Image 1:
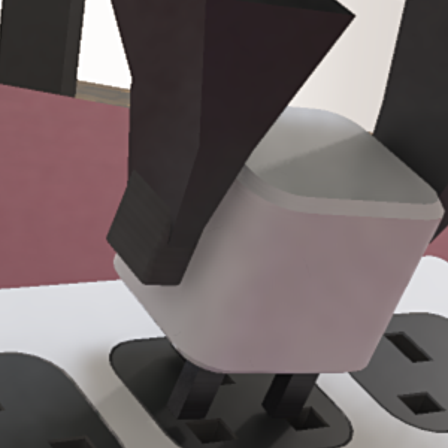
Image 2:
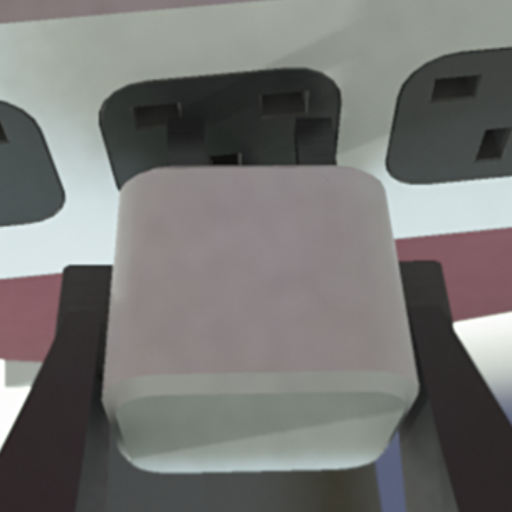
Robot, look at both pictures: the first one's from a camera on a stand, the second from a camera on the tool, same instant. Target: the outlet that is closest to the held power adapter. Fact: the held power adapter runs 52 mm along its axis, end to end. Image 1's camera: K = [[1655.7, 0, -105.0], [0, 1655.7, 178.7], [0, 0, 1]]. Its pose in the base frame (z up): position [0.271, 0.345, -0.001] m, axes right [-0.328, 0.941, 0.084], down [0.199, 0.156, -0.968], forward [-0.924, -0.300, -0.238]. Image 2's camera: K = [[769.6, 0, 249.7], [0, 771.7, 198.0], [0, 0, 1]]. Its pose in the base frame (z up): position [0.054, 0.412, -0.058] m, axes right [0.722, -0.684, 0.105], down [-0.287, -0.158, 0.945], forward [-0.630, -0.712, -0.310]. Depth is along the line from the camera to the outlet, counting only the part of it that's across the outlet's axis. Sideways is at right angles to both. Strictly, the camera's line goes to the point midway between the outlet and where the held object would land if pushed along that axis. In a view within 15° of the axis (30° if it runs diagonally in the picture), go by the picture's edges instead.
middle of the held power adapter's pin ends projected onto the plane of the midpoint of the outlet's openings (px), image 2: [247, 153]
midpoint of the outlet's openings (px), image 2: [223, 146]
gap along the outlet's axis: 0.11 cm

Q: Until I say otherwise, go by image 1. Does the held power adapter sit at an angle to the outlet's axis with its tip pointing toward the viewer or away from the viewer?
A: toward

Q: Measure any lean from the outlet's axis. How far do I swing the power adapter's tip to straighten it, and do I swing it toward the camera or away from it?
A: 3°, away from the camera

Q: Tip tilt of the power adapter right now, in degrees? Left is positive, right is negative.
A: +3°

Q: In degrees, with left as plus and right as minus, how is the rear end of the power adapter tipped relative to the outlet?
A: -3°
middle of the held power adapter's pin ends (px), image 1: [206, 382]
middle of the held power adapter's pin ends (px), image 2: [248, 157]
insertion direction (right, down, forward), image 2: [-0.10, -0.81, 0.58]
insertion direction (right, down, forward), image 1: [-0.22, 0.85, 0.48]
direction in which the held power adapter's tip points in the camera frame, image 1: [-0.28, 0.85, 0.45]
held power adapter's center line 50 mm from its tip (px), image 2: [258, 423]
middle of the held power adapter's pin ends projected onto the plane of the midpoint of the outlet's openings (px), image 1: [205, 386]
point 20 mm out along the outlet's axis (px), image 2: [233, 237]
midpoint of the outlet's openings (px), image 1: [230, 392]

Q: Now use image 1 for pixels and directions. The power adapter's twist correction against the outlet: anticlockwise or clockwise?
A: The twist correction is anticlockwise.

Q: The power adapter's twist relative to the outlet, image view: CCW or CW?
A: CW

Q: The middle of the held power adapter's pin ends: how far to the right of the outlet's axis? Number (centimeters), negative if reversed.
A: -0.48

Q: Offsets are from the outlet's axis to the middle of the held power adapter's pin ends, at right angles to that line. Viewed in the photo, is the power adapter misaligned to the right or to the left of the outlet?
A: Left
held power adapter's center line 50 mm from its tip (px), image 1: [308, 159]

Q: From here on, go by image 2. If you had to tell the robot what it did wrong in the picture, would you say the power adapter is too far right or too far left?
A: I'd say it's too far right.

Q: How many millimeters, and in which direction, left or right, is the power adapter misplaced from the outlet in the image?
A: 4.2 mm, right

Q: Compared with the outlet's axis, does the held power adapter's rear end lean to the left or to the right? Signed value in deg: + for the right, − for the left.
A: -4

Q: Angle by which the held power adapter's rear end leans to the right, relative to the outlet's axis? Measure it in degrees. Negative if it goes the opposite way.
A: -4
